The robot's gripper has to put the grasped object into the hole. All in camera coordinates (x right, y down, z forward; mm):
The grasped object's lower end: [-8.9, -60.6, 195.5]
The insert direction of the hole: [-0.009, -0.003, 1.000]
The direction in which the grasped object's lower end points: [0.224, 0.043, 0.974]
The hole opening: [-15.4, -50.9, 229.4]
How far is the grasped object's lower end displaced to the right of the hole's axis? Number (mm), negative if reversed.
6.3

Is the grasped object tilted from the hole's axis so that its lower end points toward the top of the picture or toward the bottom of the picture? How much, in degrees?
2.6 deg down

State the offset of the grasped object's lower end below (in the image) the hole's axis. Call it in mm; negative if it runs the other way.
-9.8

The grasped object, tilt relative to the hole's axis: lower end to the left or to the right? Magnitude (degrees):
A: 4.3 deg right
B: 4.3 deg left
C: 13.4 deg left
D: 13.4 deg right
D
